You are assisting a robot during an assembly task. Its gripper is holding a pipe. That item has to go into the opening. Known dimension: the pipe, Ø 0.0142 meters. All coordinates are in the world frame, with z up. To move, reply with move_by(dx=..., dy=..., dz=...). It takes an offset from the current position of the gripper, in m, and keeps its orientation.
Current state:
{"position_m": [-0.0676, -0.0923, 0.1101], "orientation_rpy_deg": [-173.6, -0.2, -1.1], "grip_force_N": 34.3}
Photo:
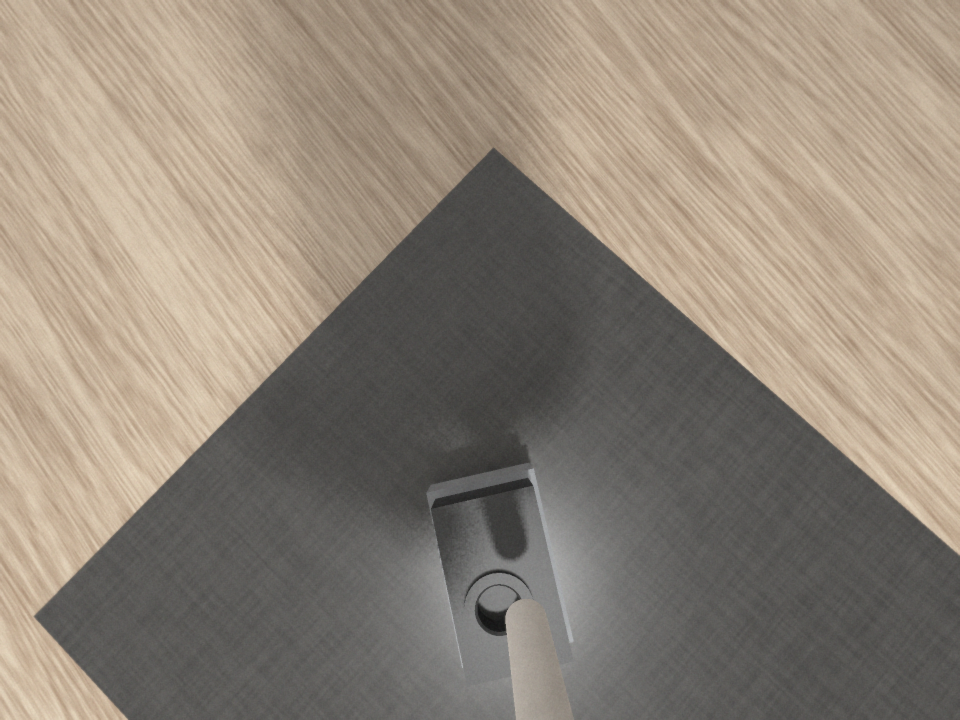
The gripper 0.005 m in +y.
move_by(dx=0.0000, dy=0.0050, dz=0.0000)
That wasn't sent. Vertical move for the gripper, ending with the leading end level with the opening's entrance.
move_by(dx=0.0000, dy=0.0000, dz=-0.0300)
